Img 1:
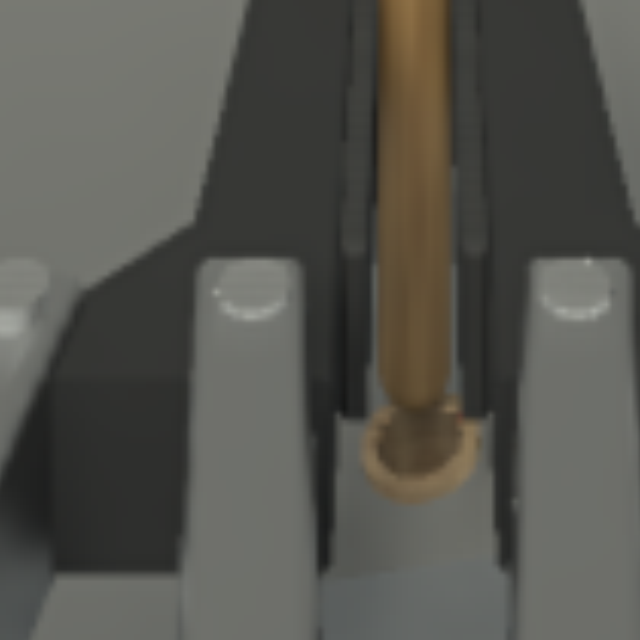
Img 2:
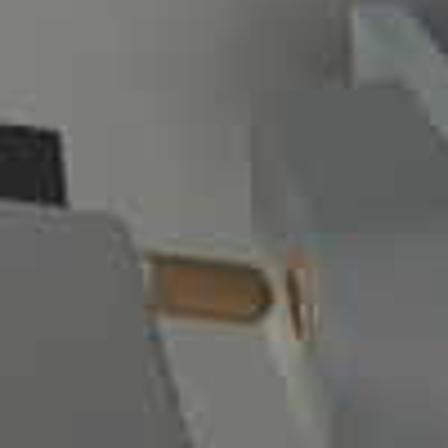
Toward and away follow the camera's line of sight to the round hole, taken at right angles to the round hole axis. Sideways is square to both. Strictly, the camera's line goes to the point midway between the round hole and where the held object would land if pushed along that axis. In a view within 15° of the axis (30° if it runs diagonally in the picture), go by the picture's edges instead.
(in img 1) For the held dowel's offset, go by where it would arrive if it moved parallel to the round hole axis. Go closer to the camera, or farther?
Closer.
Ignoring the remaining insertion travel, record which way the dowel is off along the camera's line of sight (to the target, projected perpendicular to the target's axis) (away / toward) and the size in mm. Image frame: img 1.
Away, 1.0 mm
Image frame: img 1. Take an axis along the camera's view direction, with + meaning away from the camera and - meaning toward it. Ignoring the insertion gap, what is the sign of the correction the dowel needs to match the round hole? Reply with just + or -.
-
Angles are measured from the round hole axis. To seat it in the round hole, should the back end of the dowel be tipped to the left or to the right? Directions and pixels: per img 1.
left
